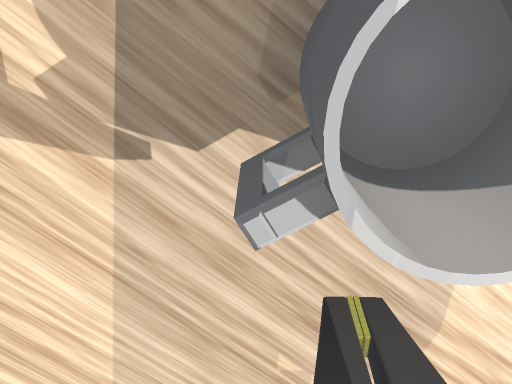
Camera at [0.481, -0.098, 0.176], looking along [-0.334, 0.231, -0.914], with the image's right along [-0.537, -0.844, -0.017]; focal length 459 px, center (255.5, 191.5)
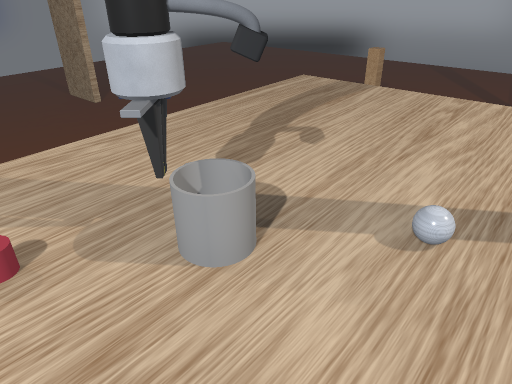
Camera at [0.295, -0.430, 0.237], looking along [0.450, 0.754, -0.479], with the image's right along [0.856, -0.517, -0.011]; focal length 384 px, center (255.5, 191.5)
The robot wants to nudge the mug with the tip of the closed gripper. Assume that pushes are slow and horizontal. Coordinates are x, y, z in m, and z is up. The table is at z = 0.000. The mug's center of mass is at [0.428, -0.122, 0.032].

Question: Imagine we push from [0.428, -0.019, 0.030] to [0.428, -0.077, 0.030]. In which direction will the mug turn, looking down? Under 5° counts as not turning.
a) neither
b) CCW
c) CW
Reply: a

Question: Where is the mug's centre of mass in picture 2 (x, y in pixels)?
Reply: [213, 213]
